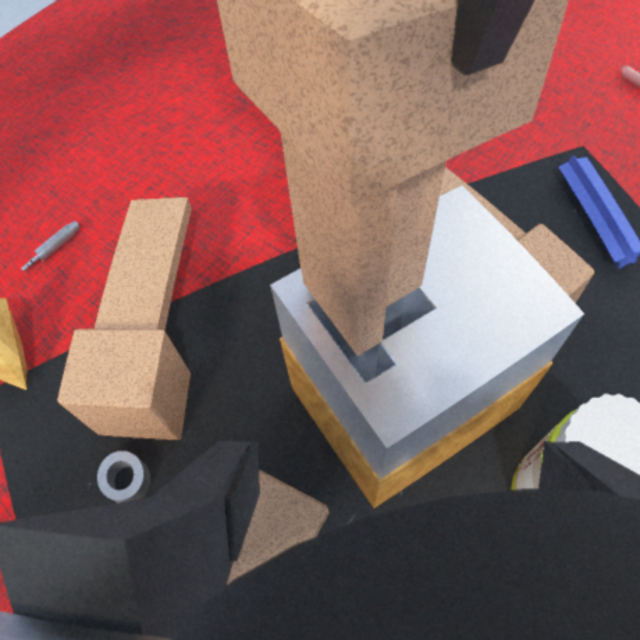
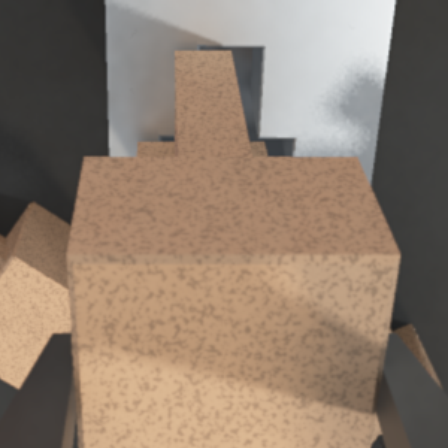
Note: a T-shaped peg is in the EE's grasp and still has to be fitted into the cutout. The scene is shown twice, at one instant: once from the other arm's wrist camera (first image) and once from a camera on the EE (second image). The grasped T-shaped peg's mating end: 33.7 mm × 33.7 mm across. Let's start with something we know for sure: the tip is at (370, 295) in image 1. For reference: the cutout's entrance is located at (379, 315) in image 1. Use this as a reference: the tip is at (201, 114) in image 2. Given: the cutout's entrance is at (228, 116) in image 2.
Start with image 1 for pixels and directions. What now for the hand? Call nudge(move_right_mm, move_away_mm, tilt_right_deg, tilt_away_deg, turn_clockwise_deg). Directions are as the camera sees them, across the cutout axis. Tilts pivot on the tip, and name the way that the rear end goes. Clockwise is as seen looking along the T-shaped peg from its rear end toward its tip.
nudge(3.5, -6.3, 0, 2, 0)

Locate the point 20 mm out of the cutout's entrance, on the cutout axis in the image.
(382, 283)

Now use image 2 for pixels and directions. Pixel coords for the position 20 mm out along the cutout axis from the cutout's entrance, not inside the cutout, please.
(230, 142)

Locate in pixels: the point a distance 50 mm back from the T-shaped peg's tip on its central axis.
(208, 193)

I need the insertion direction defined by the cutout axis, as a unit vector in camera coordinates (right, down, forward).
[0.02, -0.54, 0.84]

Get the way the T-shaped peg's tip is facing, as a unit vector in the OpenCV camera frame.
[0.00, -0.56, 0.83]

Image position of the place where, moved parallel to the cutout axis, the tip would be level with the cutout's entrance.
(201, 111)

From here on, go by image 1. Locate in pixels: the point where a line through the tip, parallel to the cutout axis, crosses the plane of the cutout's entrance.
(370, 298)

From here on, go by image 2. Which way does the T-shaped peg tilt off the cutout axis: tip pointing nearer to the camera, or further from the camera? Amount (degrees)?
nearer, 1 degree
